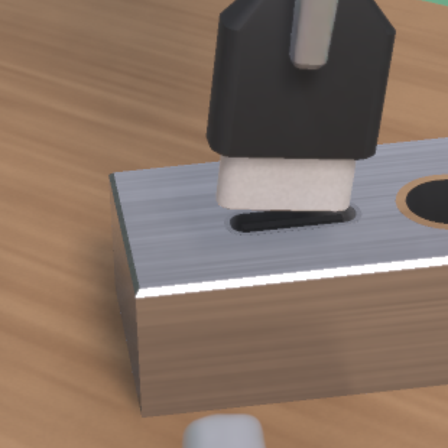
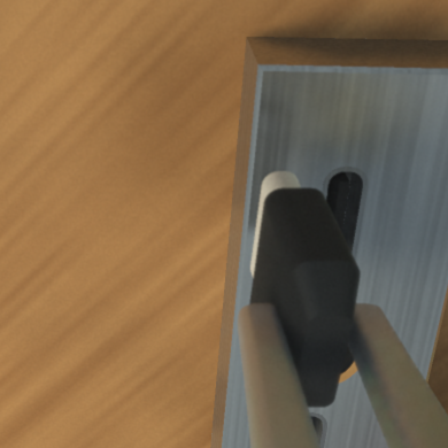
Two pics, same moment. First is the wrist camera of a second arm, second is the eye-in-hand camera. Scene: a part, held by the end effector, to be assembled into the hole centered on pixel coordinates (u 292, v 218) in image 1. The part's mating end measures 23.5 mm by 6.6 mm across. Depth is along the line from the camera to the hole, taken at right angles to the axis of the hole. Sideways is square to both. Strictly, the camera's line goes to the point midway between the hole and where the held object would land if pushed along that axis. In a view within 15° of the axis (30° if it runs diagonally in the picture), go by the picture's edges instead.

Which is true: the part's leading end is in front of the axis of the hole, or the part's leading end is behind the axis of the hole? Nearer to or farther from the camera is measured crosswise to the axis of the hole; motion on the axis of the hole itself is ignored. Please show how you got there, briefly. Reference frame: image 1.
Image 1: tip at [282, 202], hole at [292, 218]
Image 2: tip at [273, 226], hole at [339, 226]
Let g be the gap along the axis, d the offset away from image 1's camera, and s the offset to the right in image 1
s ≈ -1.9 mm
In image 1 it looks 2.6 mm out along the axis: 0.85 g + 0.52 d = 2.6
In image 2 it looks -10.7 mm across the axis (right is positive): 0.76 d - 0.65 s = -10.7
Solving: g = 12.7 mm, d = -15.7 mm
Answer: in front

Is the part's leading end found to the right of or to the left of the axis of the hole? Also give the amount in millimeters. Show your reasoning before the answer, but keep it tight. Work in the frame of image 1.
Tip at [282, 202], hole at [292, 218]
Gap along the axis ≈ 12.9 mm
Pushed straight in, it lands at [281, 264]
Its miss has a component of 10.7 px to the left
Scale that way ≈ 5.51 px/mm
Offset = 10.7 / 5.51 = 1.9 mm
Answer: left, 1.9 mm

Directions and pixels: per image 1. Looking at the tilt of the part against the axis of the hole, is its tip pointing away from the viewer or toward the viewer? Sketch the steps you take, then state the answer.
Tip at [282, 202]
20 mm back along its center line: [297, 95]
If it were straight, that would be at [283, 100]
The difference has a component of 6.4 px away from the viewer
At about 2.78 px/mm, that's 6.4 / 2.78 = 2.3 mm
Its rear end leans asin(2.3 / 20) = 7° that way, so its tip points toward the viewer
Answer: toward

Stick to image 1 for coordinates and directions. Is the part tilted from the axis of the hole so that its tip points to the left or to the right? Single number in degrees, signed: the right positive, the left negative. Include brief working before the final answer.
Tip at [282, 202]
20 mm back along its center line: [297, 95]
If it were straight, that would be at [283, 100]
The difference has a component of 13.8 px to the right
At about 6.0 px/mm, that's 13.8 / 6.0 = 2.3 mm
Its rear end leans asin(2.3 / 20) = 7° that way, so its tip points to the left
Answer: -7

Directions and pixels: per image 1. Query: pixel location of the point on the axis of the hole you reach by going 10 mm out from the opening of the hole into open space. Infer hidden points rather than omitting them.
[293, 171]

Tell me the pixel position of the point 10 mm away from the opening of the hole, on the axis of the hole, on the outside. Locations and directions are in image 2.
[348, 247]

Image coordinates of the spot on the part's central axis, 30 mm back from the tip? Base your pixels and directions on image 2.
[308, 326]

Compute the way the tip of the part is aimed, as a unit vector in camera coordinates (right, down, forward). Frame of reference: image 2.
[0.00, -0.58, 0.82]

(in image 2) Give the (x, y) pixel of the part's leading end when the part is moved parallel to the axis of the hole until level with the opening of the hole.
[266, 200]
